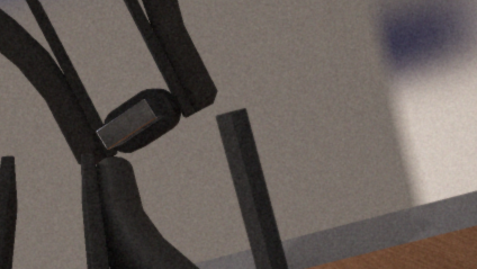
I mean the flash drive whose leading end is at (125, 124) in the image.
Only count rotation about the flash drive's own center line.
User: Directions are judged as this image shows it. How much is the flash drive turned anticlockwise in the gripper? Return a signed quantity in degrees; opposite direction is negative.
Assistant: 5
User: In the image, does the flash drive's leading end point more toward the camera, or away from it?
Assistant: Toward
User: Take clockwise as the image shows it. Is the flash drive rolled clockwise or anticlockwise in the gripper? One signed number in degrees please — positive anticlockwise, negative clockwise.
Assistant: 5
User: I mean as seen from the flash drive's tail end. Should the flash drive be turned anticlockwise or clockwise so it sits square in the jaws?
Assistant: Anticlockwise
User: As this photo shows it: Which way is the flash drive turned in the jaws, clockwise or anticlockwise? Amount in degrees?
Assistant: Anticlockwise, 5°
